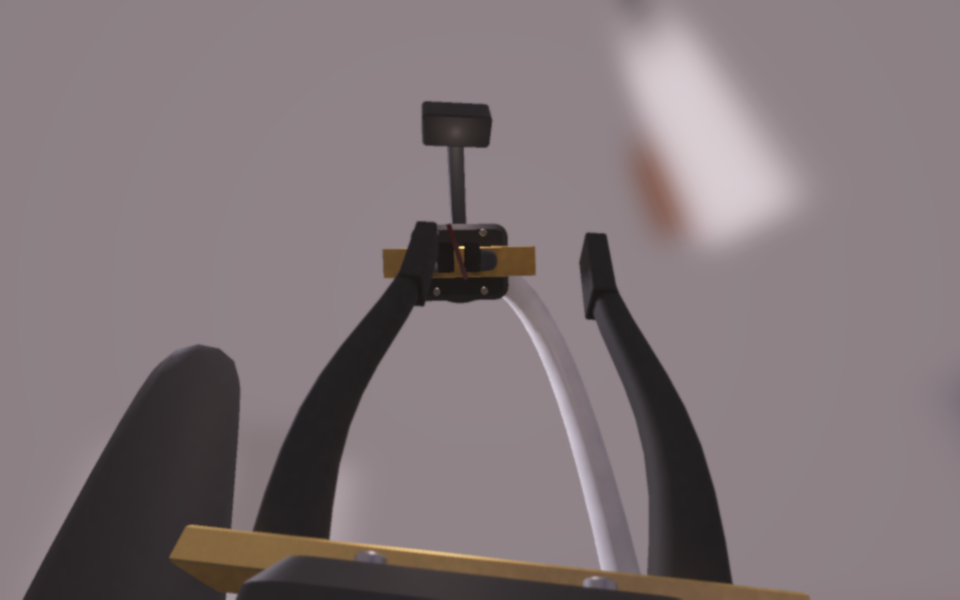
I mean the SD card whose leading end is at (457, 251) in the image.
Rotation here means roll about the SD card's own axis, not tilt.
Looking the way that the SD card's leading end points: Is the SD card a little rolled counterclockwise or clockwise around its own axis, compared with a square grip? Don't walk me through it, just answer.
Clockwise

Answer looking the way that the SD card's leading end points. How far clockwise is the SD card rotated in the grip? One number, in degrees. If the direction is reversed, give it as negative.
17

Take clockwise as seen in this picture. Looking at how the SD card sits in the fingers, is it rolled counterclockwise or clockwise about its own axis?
Counterclockwise

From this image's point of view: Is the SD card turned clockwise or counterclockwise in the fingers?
Counterclockwise
